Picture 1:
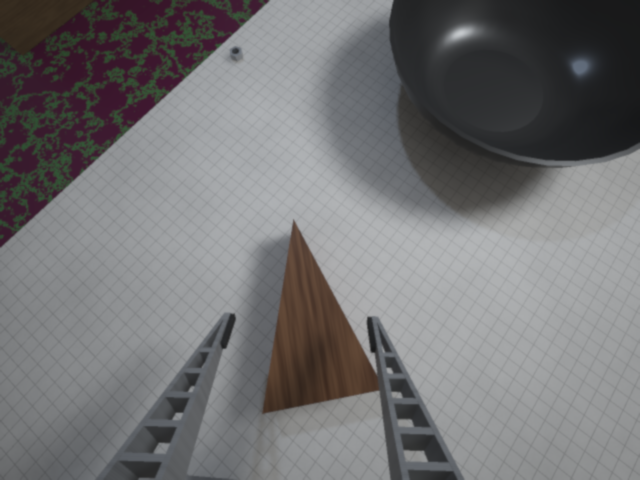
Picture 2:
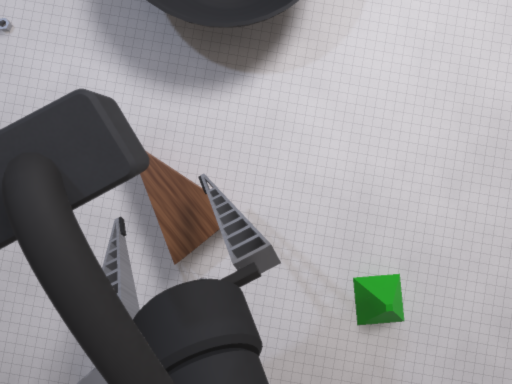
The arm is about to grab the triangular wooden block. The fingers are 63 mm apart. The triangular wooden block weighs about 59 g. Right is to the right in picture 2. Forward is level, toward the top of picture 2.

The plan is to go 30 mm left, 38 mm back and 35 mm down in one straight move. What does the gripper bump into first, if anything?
The triangular wooden block
